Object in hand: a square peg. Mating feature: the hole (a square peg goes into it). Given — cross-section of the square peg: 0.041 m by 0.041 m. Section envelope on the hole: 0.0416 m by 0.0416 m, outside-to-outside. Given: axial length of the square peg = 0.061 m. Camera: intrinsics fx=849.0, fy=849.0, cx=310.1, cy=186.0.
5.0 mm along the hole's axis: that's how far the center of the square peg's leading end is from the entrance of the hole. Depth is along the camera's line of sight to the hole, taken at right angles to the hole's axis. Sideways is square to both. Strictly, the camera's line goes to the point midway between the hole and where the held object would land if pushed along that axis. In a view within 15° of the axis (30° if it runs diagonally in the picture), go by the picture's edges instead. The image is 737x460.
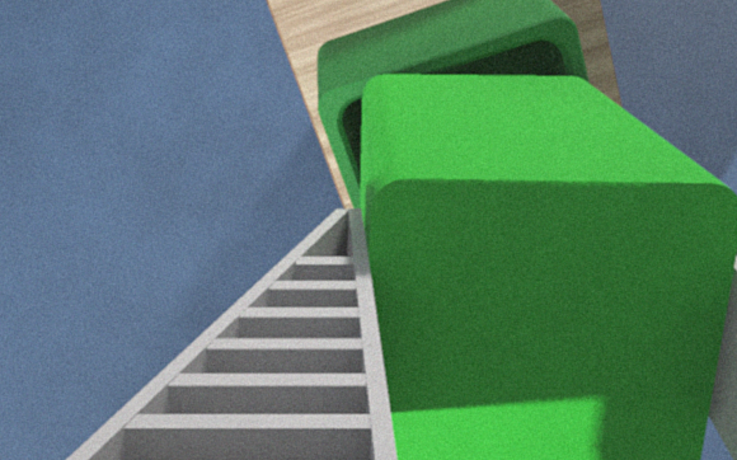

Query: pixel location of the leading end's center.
(471, 184)

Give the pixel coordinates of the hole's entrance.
(474, 171)

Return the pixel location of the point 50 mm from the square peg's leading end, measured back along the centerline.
(523, 305)

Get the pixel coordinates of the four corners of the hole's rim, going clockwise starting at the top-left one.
(335, 108), (558, 35), (604, 230), (401, 289)

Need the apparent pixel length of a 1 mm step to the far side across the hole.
4.7

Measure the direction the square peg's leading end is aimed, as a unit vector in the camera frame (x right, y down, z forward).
[0.04, -0.31, 0.95]

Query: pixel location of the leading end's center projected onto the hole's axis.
(478, 182)

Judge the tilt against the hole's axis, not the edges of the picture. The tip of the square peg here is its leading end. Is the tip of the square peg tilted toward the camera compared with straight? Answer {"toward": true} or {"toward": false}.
{"toward": false}

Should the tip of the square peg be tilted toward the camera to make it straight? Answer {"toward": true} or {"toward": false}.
{"toward": true}

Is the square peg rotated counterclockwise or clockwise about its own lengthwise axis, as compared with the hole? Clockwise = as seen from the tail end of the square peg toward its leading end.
clockwise

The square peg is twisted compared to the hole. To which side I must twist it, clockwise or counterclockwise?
Counterclockwise

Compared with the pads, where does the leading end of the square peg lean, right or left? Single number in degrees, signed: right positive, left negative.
2

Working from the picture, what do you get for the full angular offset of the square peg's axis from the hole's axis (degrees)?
7°
